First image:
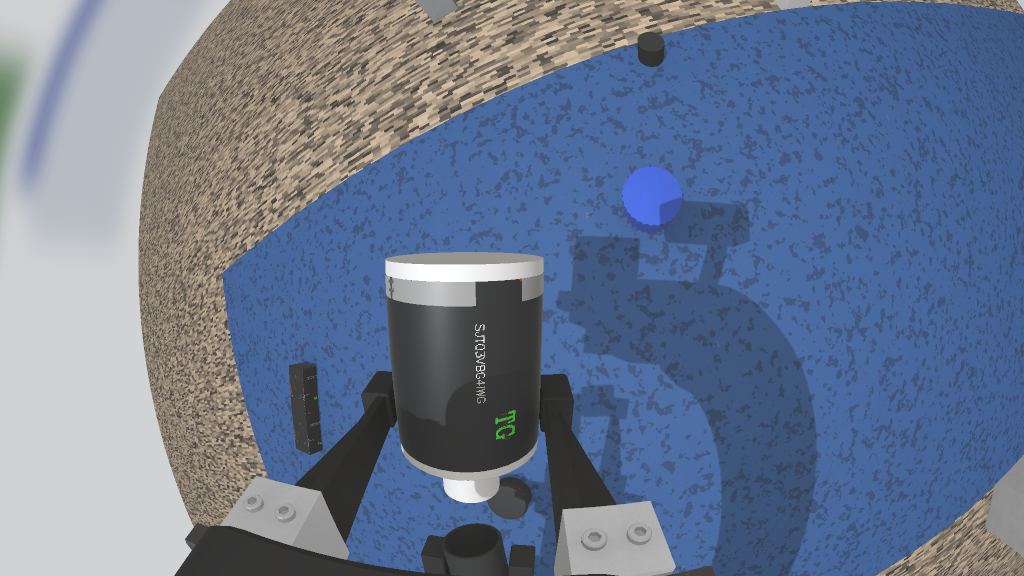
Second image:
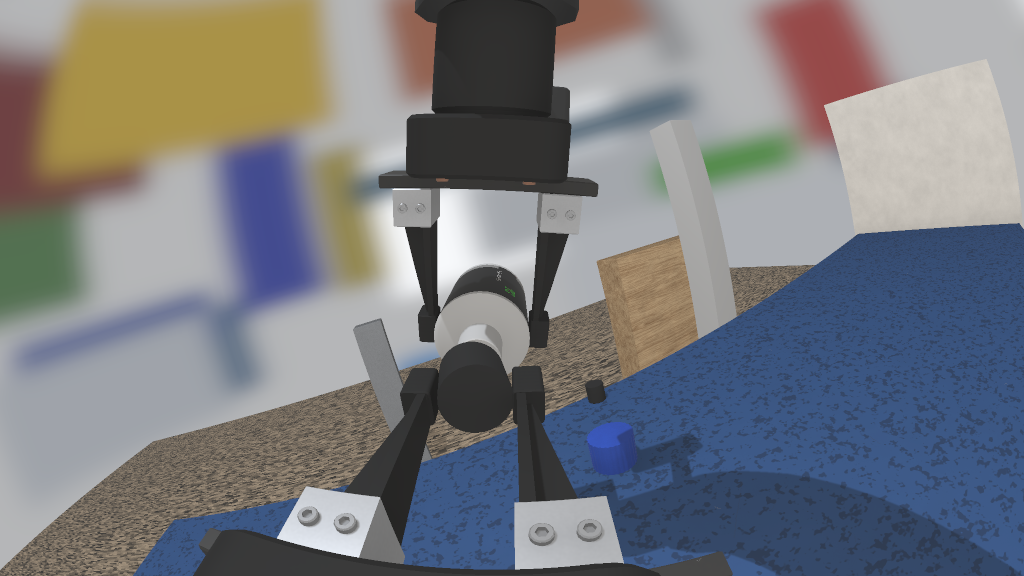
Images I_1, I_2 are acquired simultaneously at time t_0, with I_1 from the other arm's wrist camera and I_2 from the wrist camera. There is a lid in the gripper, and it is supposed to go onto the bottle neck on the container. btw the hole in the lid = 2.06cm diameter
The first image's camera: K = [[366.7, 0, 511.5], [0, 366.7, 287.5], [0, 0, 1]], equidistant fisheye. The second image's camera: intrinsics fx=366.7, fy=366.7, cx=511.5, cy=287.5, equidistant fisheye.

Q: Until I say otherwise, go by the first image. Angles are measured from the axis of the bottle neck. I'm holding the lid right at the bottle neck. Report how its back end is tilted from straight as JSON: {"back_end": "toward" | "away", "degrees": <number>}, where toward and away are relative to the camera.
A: {"back_end": "toward", "degrees": 9}

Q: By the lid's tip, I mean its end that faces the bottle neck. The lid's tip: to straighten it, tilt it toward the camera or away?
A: Toward, by 9°.

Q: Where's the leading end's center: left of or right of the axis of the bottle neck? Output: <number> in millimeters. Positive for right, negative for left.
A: -1.5

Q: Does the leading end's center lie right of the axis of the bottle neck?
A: no

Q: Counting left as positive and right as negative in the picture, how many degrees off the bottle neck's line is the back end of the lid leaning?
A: -7°

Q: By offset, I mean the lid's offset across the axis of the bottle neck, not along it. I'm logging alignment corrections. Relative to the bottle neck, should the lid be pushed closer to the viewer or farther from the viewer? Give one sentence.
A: It should be pushed farther from the viewer.
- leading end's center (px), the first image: (471, 540)
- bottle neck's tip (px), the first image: (471, 485)
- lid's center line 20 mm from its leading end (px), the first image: (480, 574)
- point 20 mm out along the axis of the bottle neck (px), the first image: (473, 522)
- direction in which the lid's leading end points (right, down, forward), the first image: [-0.14, -0.99, -0.01]
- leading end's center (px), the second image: (471, 372)
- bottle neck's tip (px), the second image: (477, 360)
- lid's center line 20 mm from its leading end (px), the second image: (475, 395)
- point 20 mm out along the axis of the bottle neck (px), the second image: (473, 385)
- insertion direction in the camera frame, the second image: [0.00, -0.29, 0.96]
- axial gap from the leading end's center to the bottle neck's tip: 22.7 mm
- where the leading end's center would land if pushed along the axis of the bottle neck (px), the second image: (476, 344)
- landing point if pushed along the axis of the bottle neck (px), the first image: (468, 498)
